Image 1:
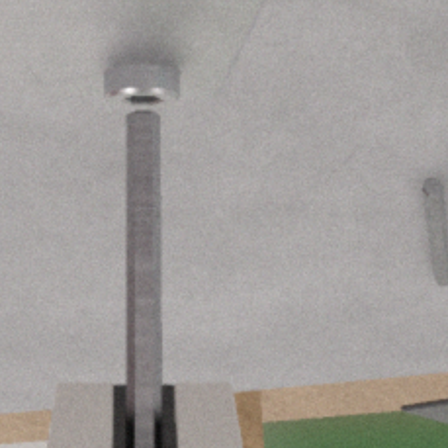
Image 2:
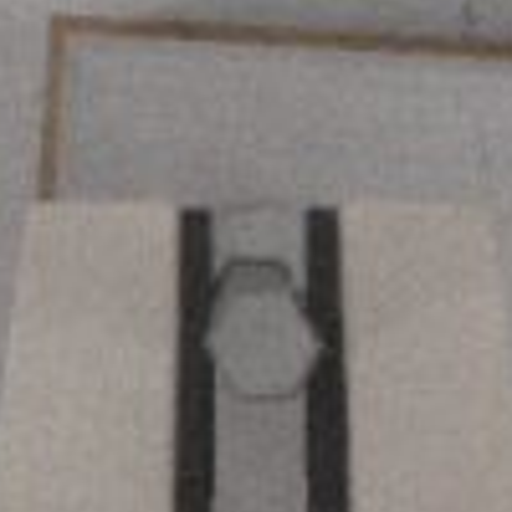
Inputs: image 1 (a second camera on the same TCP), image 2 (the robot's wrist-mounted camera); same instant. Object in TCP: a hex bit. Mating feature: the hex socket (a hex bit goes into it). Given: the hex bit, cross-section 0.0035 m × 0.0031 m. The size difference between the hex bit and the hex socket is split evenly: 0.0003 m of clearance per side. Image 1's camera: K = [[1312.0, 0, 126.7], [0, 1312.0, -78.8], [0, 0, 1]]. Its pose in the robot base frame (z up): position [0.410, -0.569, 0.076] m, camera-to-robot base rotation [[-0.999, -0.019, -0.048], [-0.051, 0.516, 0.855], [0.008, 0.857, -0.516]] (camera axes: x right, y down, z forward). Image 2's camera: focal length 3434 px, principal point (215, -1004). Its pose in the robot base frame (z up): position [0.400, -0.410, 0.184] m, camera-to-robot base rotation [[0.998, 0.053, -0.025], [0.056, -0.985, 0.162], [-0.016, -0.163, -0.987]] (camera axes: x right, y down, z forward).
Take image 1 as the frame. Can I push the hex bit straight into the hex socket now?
Not yet. Twist the hex bit 3° clockwise, as seen from its tail end. Then push it straight in.
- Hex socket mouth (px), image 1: (142, 100)
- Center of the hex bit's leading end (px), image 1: (143, 113)
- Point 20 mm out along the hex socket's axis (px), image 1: (142, 300)
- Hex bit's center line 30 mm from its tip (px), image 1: (144, 424)
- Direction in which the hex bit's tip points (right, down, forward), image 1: [0.00, -0.93, 0.35]
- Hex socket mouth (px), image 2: (256, 300)
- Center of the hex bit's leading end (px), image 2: (254, 303)
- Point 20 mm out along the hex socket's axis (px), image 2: (259, 311)
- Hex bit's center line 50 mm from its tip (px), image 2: (263, 339)
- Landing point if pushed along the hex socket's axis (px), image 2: (254, 302)
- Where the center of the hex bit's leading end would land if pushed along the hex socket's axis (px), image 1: (143, 100)
